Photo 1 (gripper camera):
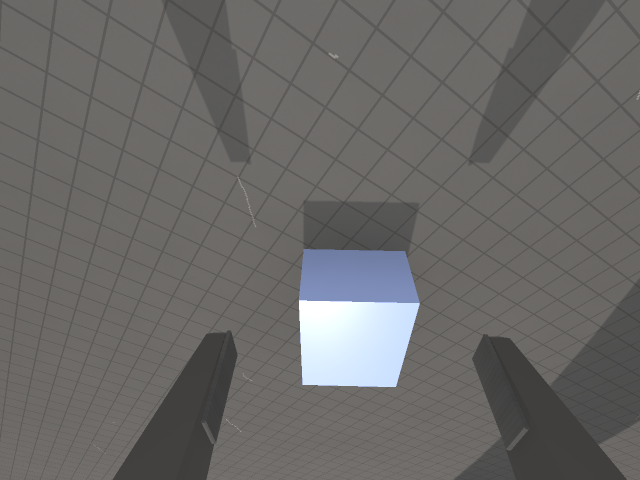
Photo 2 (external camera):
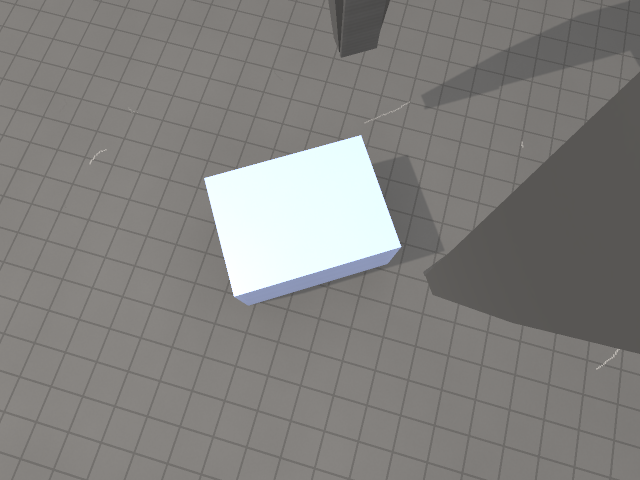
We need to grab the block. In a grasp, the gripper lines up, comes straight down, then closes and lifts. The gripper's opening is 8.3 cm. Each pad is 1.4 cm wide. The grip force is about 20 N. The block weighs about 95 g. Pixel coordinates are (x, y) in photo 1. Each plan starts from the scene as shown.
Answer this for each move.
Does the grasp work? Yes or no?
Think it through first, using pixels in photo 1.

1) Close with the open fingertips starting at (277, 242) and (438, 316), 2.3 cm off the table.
Way in: clear.
The fingers overlap it by 1.0 cm from their tips.
They meet a corner or a slope.
That's too steep for friction to hold.
Answer: No

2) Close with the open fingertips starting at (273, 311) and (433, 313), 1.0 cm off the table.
Way in: clear.
The fingers overlap it by 2.3 cm from their tips.
Width at the pads: 4.8 cm
Once gripped, the pads press on it head-on.
Weight: about 95 g
Center of mass: (351, 320), 0.1 cm horizontally from the middle of where it's gripped
The pads can hold that.
Answer: Yes

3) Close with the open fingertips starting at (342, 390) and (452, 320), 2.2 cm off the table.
Way in: clear.
The fingers overlap it by 1.1 cm from their tips.
They meet a corner or a slope.
That's too steep for friction to hold.
Answer: No

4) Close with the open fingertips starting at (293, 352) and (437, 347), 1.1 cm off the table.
Way in: clear.
The fingers overlap it by 2.2 cm from their tips.
Width at the pads: 4.9 cm
Once gripped, the pads press on it head-on.
Weight: about 95 g
Center of mass: (351, 320), 3.2 cm horizontally from the middle of where it's gripped
The pads can hold that.
Answer: Yes

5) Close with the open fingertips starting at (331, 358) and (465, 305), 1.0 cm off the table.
Way in: clear.
The fingers overlap it by 2.3 cm from their tips.
They meet a corner or a slope.
That's too steep for friction to hold.
Answer: No
